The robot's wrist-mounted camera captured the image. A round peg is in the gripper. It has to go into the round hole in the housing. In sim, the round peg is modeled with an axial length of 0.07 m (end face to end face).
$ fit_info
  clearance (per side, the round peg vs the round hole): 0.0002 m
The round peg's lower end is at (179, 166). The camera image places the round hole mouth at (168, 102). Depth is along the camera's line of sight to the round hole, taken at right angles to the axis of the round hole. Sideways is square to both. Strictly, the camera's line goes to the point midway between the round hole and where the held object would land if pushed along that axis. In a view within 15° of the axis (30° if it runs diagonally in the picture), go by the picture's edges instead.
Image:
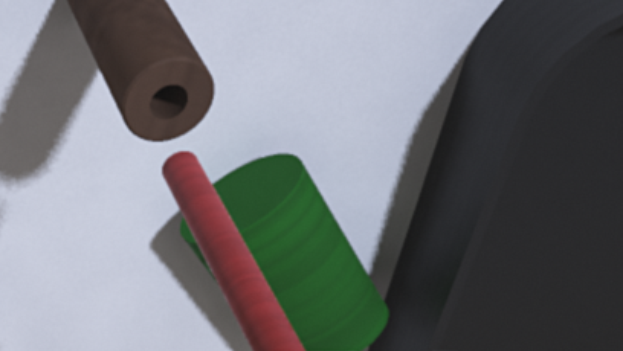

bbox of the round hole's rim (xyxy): [149, 84, 188, 119]
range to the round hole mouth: 16.9 cm
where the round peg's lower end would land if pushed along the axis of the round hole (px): (157, 122)
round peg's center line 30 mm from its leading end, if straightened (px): (249, 303)

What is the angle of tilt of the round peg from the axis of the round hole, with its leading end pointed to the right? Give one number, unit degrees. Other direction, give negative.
-1

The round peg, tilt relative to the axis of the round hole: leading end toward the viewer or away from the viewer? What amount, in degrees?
toward, 2°

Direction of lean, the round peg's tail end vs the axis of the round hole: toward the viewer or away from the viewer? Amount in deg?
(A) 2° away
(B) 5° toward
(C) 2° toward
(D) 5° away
A

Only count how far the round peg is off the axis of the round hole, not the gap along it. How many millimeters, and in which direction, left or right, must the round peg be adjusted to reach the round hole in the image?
2.8 mm, right

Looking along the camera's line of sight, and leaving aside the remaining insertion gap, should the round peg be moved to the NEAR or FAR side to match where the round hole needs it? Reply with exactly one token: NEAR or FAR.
NEAR

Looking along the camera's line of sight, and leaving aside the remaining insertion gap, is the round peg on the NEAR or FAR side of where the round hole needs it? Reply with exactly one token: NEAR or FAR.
FAR
